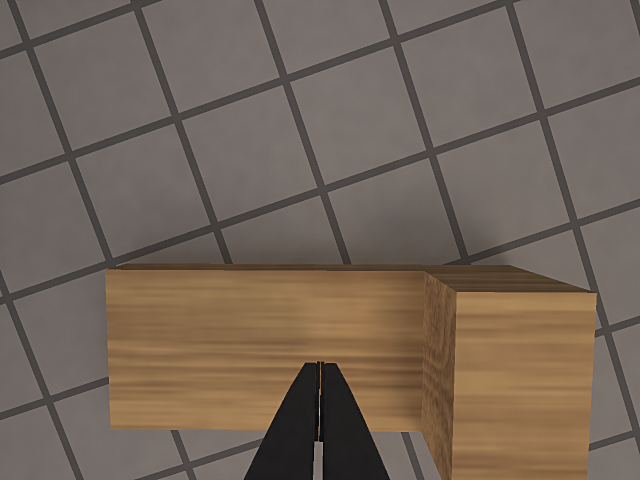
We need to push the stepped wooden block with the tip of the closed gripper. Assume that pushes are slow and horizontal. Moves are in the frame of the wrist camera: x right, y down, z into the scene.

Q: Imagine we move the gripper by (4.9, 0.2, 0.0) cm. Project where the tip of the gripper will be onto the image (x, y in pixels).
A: (479, 380)

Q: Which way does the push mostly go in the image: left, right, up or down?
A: right

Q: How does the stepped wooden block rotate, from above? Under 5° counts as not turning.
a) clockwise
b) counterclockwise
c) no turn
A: c

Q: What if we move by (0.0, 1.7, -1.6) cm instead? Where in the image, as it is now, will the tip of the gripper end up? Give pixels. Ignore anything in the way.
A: (320, 456)
